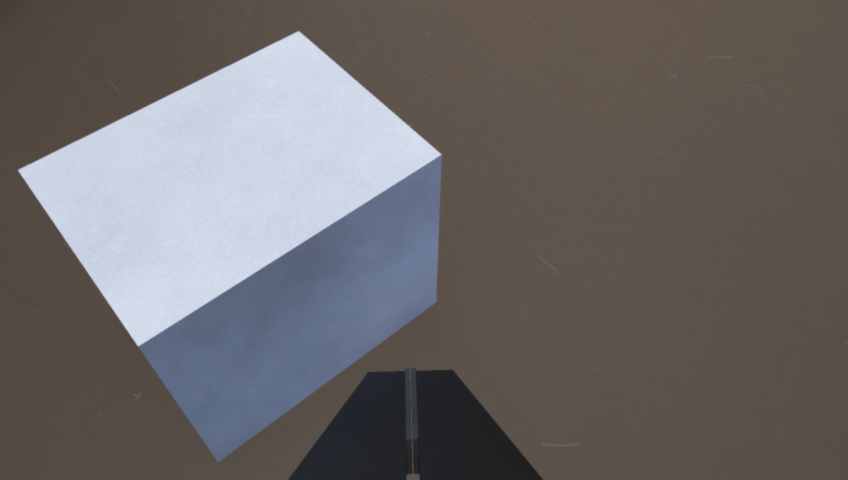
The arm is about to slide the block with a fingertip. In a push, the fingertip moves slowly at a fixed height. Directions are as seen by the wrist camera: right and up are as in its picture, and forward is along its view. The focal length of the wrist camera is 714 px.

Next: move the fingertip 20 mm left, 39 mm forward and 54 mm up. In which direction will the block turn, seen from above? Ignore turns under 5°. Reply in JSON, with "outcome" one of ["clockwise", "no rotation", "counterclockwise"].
{"outcome": "counterclockwise"}

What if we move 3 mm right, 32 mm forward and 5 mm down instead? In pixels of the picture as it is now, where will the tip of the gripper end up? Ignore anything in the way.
(423, 379)
